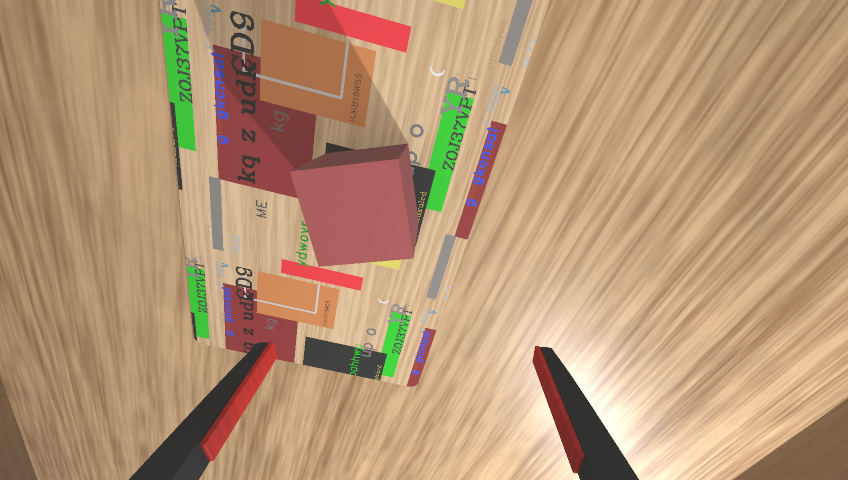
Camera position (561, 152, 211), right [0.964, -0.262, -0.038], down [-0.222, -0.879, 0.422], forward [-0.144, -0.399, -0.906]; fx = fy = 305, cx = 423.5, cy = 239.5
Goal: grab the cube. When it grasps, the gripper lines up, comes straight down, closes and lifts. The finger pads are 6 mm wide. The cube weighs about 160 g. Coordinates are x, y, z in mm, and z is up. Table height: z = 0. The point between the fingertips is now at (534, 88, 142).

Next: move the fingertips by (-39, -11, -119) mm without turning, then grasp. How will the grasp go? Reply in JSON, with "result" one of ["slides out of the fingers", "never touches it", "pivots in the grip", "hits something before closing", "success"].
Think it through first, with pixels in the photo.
Open fingertips: (314, 242) and (426, 243)
Their height above the table: 23 mm
Way in: clear.
The fingers overlap it by 34 mm from their tips.
They meet a corner or a slope.
That's too steep for friction to hold.
Answer: {"result": "slides out of the fingers"}

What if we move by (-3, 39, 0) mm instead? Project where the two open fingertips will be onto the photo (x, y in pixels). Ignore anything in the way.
(197, 238) and (503, 239)

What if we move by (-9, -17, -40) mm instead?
(318, 314) and (492, 316)

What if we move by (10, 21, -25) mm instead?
(308, 245) and (534, 246)
